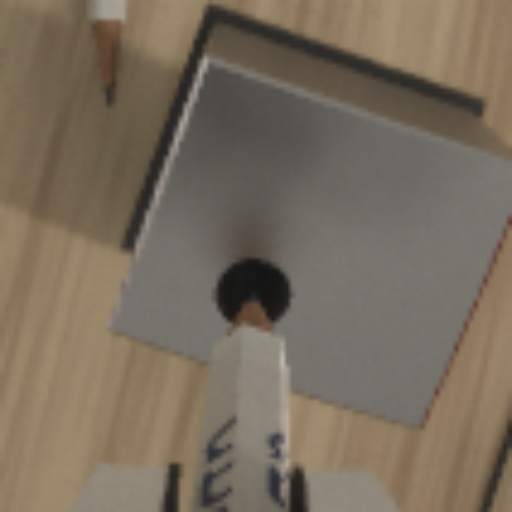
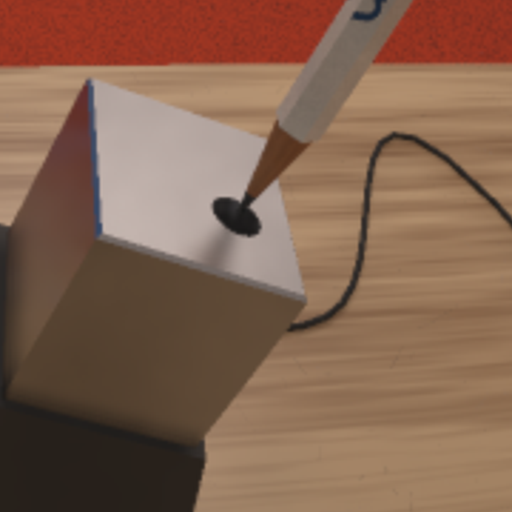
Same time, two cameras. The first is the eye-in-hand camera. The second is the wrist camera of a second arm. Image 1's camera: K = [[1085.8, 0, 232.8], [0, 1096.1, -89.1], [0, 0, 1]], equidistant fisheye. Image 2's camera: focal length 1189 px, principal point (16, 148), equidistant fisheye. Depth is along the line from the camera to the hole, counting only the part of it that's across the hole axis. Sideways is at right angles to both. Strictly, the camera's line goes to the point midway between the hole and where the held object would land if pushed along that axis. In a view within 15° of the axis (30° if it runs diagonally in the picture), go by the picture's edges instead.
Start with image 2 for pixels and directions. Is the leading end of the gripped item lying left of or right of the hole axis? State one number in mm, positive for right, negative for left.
0.0
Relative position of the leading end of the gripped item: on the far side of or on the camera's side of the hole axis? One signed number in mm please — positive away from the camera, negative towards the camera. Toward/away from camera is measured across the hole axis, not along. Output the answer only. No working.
0.0
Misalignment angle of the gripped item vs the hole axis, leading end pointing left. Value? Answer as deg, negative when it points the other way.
1
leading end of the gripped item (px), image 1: (253, 297)
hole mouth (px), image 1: (253, 294)
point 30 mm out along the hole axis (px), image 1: (253, 379)
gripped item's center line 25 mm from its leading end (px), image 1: (249, 366)
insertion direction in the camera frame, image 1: [0.02, 0.00, 1.00]
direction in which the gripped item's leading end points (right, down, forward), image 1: [0.03, 0.00, 1.00]
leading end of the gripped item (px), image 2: (239, 212)
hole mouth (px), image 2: (236, 216)
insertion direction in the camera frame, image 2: [-0.37, 0.74, 0.57]
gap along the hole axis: 1.0 mm
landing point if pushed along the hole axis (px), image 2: (236, 216)
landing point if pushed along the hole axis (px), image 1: (253, 294)
